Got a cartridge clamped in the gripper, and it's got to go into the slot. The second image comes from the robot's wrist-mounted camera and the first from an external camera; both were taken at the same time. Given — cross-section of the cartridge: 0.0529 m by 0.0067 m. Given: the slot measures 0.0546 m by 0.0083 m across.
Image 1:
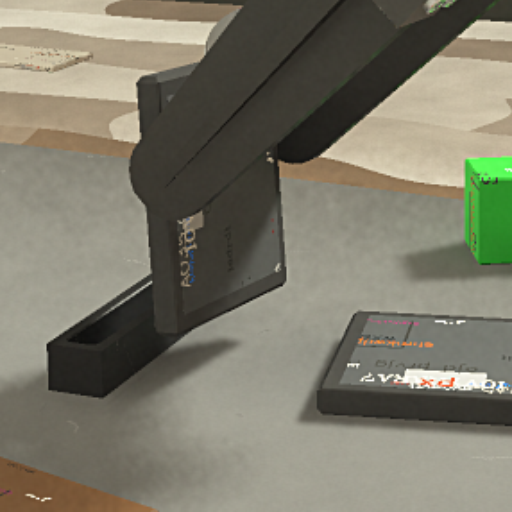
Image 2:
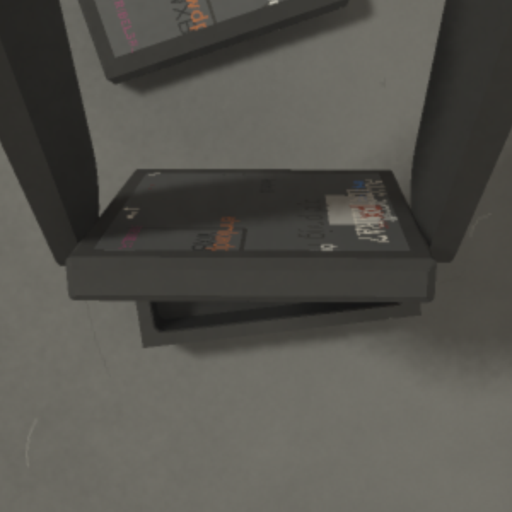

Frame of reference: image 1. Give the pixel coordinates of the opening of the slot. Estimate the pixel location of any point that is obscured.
(133, 305)
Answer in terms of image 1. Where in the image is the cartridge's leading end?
(224, 310)
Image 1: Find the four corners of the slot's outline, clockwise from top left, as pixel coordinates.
(65, 340), (167, 271), (195, 274), (95, 345)
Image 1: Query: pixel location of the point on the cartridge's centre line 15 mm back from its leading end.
(220, 250)
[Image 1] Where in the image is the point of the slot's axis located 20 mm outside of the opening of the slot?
(130, 230)
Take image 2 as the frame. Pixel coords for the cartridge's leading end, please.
(263, 183)
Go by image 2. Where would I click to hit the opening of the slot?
(278, 299)
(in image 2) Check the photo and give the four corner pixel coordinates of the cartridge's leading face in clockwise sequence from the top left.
(140, 173), (387, 173), (386, 194), (141, 194)
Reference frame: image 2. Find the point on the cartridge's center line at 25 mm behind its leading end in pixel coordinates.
(259, 215)
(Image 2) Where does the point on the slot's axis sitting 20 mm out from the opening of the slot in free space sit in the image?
(283, 325)
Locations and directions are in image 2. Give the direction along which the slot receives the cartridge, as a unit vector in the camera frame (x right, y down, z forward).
[-0.03, -0.27, 0.96]
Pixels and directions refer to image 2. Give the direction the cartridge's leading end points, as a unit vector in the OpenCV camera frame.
[0.03, -0.36, 0.93]
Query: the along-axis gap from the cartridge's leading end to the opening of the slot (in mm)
2
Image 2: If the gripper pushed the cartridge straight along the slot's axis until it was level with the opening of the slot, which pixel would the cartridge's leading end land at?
(263, 182)
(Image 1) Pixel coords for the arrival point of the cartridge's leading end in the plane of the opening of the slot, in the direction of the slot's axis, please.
(224, 317)
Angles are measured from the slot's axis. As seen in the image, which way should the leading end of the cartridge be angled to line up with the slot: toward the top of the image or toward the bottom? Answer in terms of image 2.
bottom
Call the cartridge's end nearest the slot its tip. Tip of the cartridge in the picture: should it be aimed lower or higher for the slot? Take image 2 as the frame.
lower
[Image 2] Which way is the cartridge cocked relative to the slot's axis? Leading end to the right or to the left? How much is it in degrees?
3° right
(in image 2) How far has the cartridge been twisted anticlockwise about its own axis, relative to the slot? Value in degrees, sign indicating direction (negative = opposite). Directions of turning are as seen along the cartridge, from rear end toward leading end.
-6
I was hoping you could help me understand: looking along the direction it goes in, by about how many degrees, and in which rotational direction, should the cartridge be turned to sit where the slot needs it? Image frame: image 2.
6° counterclockwise
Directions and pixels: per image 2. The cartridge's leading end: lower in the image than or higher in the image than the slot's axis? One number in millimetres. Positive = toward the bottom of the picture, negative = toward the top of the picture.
-25
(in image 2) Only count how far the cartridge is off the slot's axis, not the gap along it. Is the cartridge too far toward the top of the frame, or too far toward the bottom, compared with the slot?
Too far toward the top
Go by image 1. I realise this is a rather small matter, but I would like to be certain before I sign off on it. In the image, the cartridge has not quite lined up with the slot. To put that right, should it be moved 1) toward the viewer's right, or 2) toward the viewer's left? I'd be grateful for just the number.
2
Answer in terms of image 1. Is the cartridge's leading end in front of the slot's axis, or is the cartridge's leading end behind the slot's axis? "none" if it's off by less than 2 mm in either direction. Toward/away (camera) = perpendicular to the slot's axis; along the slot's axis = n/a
in front
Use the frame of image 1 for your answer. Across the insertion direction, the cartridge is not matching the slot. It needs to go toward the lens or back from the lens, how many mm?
Back from the lens, 11 mm.
